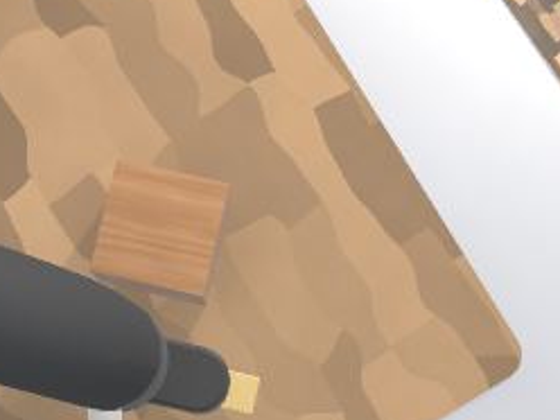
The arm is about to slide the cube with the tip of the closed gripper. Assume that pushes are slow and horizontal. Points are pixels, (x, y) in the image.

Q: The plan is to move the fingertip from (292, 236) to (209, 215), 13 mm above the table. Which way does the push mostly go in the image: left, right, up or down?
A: left

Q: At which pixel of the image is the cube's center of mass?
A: (162, 234)

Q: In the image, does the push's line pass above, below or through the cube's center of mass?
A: Above it

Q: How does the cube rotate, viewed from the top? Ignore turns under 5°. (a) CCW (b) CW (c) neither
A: a
